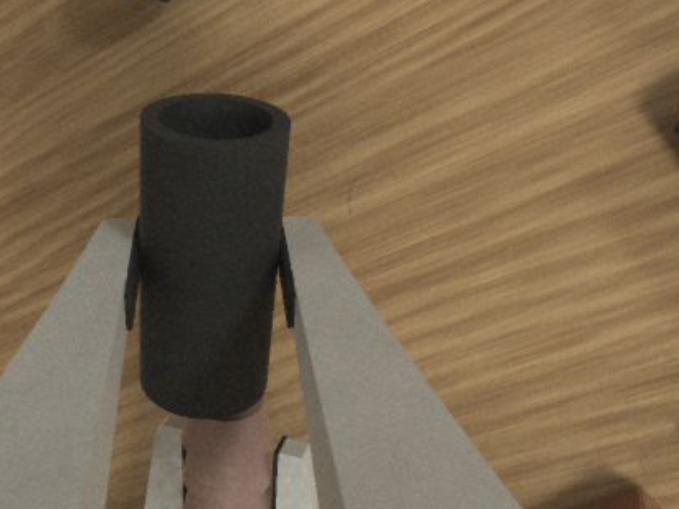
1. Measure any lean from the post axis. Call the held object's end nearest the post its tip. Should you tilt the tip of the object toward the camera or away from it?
toward
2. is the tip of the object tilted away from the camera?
yes
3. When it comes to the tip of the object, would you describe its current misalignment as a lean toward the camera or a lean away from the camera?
Away
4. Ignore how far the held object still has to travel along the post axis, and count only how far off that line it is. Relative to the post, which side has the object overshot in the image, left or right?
Left
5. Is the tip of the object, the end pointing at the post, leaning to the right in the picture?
No
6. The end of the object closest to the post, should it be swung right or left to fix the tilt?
It should be swung right.
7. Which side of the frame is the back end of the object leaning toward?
Right
